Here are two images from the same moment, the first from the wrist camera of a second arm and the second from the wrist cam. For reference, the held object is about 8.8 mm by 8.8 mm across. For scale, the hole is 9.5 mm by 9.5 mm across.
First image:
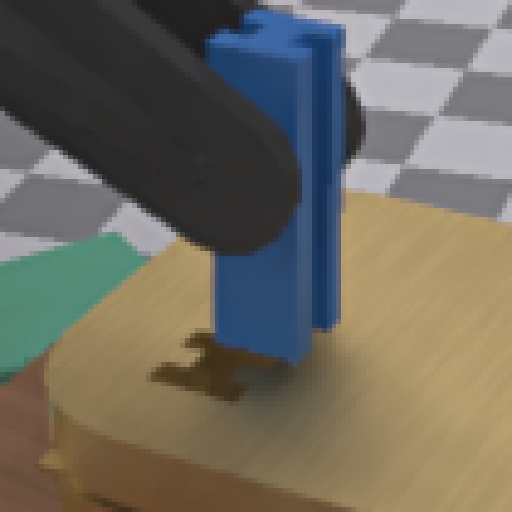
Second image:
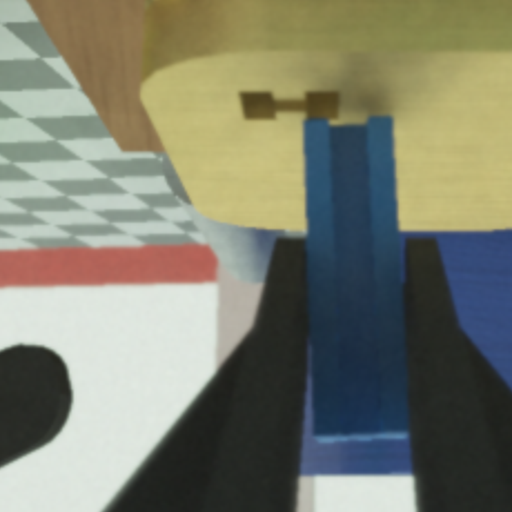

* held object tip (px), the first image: [277, 333]
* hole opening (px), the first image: [216, 365]
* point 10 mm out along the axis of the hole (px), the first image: [210, 272]
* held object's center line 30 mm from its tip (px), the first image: [276, 34]
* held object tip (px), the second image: [347, 127]
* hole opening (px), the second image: [290, 106]
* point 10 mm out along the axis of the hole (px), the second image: [288, 206]
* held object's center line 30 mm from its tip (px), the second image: [361, 436]
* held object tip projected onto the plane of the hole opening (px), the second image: [348, 116]
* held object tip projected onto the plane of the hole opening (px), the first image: [278, 344]
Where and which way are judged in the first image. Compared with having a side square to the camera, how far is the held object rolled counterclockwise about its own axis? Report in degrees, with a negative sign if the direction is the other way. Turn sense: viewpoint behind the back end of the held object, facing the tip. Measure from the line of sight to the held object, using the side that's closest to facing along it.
-28.1
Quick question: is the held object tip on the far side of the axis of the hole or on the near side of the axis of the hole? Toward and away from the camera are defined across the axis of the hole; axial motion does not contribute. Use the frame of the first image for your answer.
far side
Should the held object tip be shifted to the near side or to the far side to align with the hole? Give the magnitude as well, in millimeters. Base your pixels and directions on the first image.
near side, 3.1 mm
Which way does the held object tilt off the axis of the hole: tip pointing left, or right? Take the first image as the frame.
left
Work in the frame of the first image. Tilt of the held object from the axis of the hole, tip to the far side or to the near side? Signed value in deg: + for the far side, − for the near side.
-1.7
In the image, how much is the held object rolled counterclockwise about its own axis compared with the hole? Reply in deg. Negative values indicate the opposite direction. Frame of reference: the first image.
1.1
